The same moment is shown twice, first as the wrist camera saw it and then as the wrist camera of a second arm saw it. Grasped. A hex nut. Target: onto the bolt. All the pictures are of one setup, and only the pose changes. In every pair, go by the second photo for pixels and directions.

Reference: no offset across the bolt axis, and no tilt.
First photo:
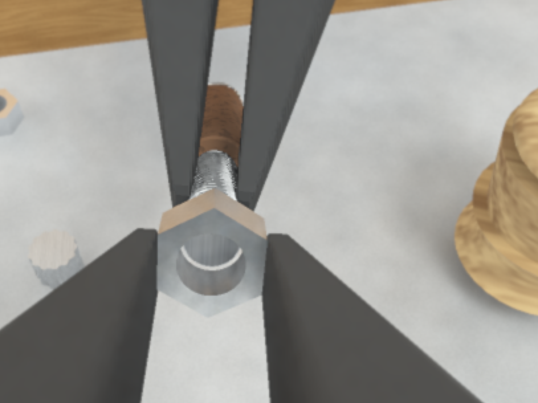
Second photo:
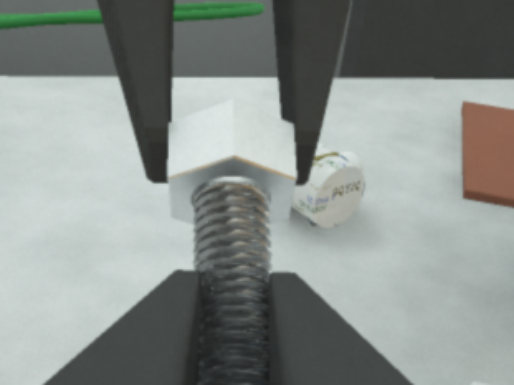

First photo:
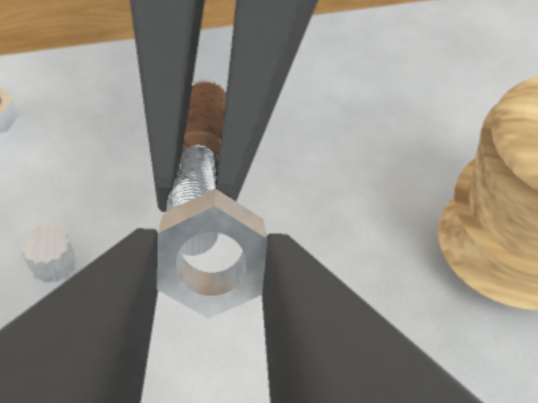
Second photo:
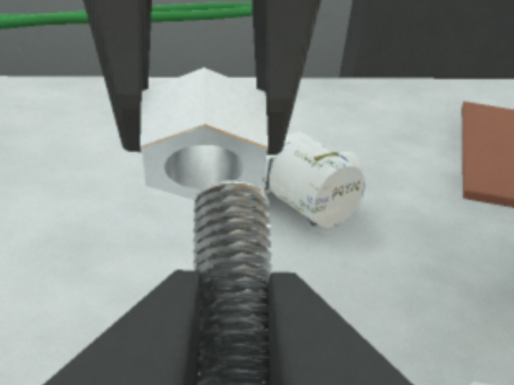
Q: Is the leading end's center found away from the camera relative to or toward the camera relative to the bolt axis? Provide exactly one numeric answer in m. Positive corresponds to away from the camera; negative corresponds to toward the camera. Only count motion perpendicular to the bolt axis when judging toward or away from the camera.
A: -0.0004

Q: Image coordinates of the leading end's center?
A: (204, 168)

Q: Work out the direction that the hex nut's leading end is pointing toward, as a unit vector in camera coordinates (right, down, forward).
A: [0.02, 0.94, -0.35]
